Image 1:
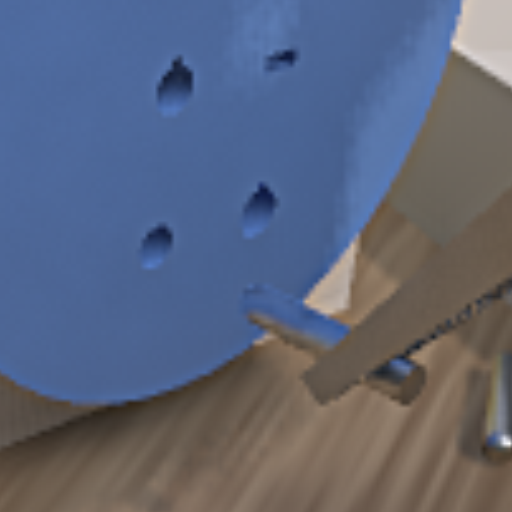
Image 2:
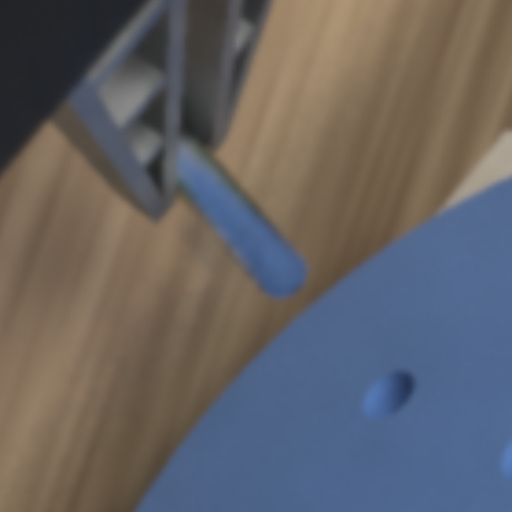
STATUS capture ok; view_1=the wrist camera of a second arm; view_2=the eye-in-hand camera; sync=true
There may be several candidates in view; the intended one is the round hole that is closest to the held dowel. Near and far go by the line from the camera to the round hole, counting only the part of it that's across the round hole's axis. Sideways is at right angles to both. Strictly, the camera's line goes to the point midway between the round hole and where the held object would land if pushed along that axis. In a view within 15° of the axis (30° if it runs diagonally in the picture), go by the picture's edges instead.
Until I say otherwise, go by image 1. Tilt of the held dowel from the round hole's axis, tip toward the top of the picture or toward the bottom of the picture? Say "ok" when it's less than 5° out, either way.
ok

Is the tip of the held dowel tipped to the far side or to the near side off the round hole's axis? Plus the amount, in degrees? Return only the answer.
0.0°

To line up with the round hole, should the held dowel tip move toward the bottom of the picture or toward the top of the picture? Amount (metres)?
up, 0.0001 m

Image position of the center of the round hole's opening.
(155, 247)

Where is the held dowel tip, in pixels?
(245, 295)

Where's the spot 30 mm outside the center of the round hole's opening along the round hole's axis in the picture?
(293, 320)

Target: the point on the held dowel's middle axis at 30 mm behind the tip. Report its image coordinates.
(395, 376)

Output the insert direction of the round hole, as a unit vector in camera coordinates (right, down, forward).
[-0.65, -0.39, 0.66]

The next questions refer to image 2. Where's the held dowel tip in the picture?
(295, 287)

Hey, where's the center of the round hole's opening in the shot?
(388, 394)

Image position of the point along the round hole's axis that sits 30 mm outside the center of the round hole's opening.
(244, 233)

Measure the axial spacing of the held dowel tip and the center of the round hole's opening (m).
0.0201 m

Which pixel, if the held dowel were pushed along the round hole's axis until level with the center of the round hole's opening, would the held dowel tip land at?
(389, 394)

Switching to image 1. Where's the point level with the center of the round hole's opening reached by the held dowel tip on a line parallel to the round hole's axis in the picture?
(155, 247)
